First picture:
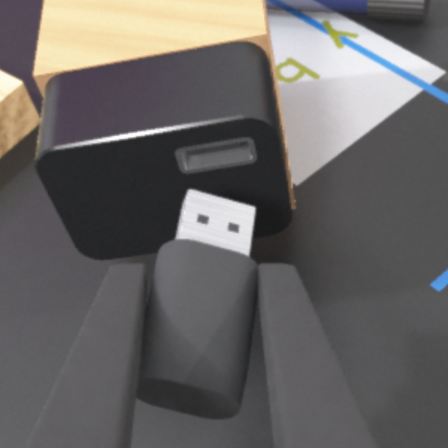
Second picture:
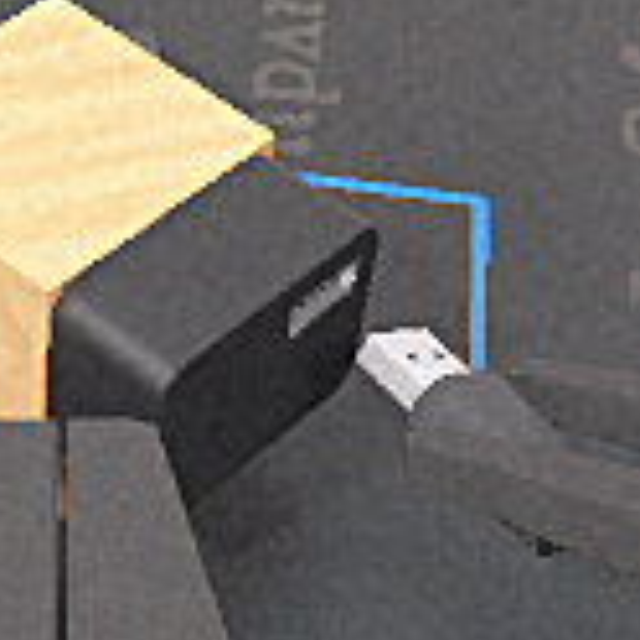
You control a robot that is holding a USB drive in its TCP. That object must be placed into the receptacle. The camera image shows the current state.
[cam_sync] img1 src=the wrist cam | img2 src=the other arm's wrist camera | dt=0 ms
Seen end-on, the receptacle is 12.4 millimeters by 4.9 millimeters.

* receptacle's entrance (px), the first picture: (216, 155)
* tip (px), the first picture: (219, 204)
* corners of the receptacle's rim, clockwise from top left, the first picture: (179, 151), (248, 140), (252, 159), (185, 170)
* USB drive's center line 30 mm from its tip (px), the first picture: (192, 359)
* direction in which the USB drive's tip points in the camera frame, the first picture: [0.15, -0.79, 0.59]
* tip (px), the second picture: (390, 343)
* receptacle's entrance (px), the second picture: (324, 297)
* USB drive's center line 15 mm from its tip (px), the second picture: (464, 414)
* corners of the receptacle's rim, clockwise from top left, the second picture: (296, 307), (355, 262), (350, 288), (292, 332)
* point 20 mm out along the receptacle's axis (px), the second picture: (439, 376)
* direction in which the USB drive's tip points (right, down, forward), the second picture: [-0.57, -0.62, 0.55]
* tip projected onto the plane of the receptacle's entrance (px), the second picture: (323, 298)
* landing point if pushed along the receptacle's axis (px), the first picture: (216, 156)
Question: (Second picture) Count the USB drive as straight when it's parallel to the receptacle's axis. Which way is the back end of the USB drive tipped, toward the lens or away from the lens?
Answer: Toward the lens
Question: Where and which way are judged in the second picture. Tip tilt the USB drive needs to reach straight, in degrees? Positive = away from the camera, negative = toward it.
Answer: -7°
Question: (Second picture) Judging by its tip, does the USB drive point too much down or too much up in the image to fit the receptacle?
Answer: up
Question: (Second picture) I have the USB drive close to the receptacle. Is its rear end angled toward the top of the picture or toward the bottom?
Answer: Bottom
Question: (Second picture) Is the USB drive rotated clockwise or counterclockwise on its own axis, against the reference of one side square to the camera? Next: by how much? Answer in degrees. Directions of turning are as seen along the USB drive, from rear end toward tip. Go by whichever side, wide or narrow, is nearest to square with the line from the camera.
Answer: counterclockwise, 28°
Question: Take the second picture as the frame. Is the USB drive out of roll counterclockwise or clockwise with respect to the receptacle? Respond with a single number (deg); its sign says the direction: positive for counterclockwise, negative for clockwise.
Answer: -25
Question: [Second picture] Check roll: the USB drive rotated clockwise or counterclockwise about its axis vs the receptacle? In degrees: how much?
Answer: clockwise, 25°
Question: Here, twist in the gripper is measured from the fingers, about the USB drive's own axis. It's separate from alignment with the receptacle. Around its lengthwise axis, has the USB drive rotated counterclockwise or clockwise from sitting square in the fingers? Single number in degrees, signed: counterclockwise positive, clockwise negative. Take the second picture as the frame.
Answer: -14
